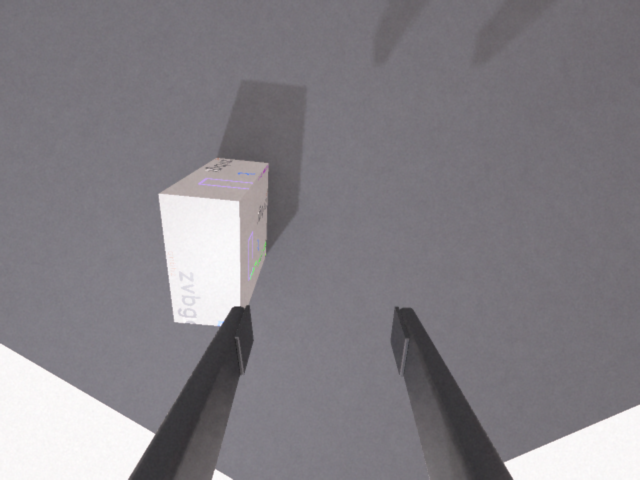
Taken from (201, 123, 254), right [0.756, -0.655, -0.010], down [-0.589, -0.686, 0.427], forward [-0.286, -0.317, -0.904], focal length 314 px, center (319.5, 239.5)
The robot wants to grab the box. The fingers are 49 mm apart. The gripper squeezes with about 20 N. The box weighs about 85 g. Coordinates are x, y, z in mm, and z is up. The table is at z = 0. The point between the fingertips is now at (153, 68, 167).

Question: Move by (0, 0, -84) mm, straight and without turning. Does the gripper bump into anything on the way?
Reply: No.

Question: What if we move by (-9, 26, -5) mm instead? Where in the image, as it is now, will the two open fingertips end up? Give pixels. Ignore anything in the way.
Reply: (183, 282) and (324, 283)

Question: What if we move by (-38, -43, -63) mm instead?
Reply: (281, 329) and (362, 329)

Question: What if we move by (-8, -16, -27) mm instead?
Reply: (278, 314) and (387, 315)

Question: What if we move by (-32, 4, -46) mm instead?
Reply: (221, 290) and (317, 291)

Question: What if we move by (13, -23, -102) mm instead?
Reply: (322, 230) and (397, 231)

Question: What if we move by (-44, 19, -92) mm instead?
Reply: (212, 243) and (289, 244)

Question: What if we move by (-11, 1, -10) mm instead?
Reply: (237, 319) and (363, 320)

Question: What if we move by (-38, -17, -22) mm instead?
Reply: (231, 356) and (337, 357)
